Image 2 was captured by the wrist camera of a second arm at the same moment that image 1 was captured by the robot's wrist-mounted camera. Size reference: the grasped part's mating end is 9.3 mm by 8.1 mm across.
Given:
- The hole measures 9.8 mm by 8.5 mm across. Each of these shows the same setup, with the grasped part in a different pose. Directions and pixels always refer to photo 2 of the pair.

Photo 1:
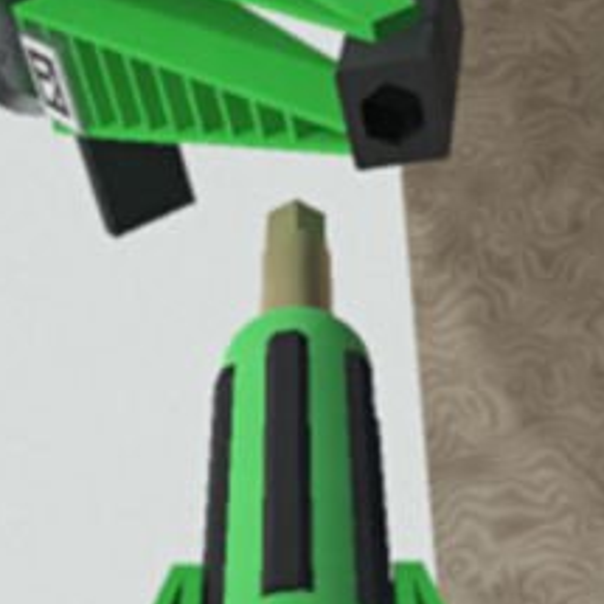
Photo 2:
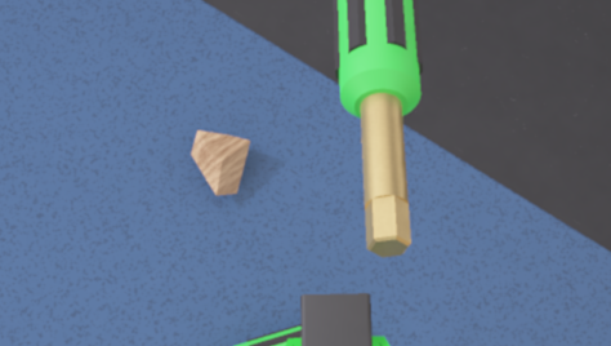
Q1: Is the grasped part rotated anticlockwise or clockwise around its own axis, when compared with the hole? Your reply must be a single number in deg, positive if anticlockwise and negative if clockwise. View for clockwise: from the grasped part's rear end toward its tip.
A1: -12.7

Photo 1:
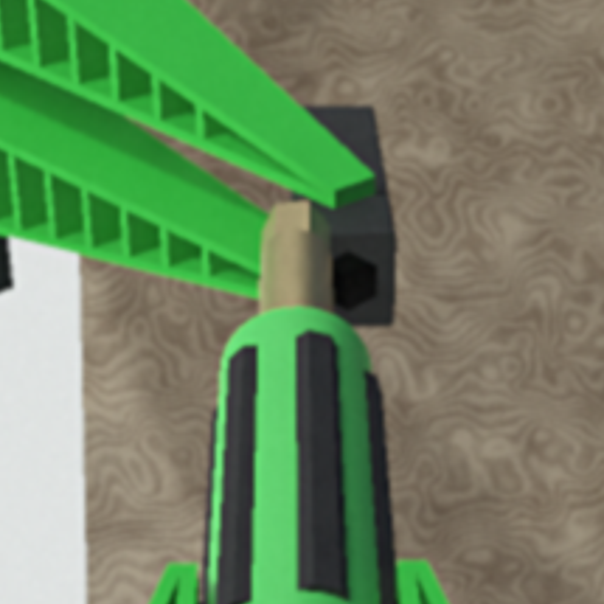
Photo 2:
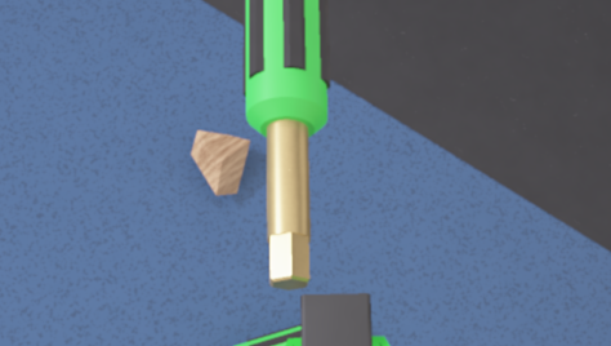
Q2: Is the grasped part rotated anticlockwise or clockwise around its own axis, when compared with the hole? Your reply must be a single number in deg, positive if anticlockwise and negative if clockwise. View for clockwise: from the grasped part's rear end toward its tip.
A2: -22.7

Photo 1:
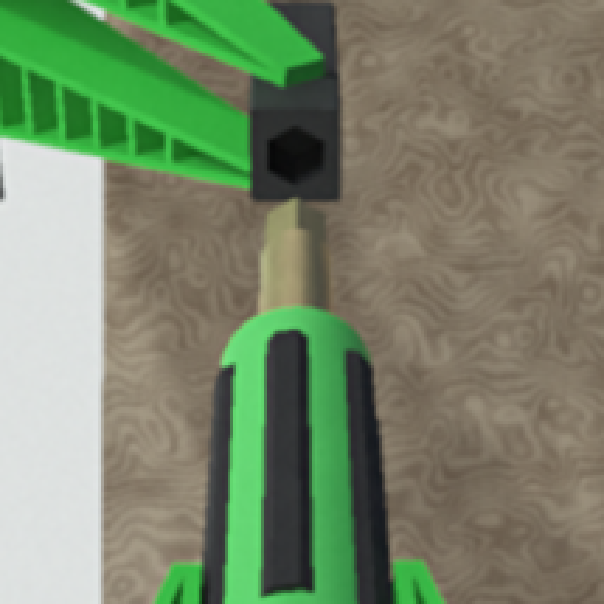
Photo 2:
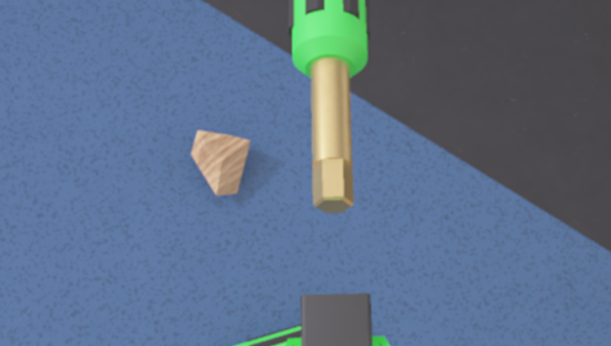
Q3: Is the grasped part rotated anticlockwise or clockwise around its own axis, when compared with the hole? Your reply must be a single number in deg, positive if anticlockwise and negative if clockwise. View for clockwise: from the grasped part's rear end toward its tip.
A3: 0.0

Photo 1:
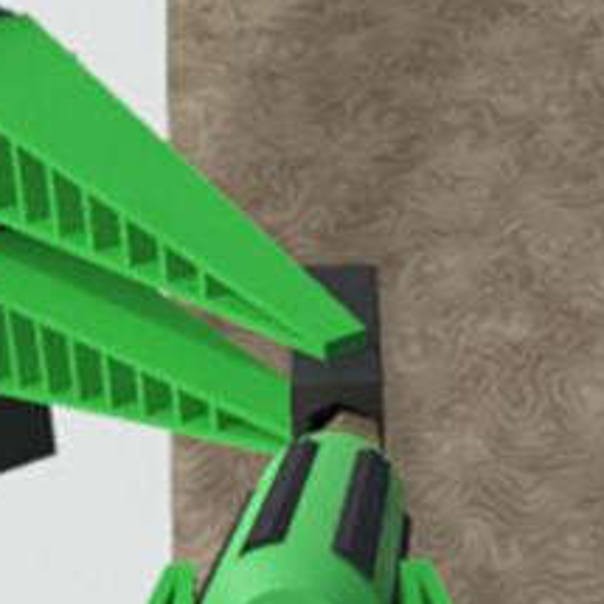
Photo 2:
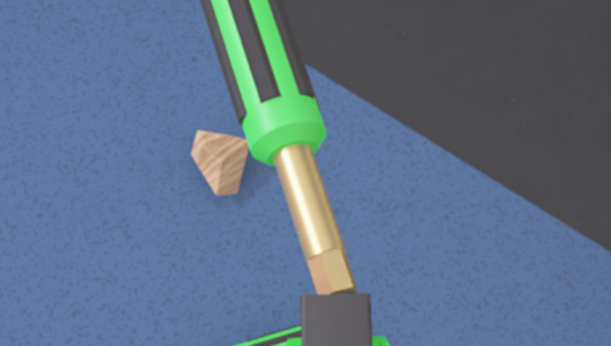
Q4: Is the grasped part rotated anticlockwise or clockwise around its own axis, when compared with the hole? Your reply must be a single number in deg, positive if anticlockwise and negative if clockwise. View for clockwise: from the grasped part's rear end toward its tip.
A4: 11.9
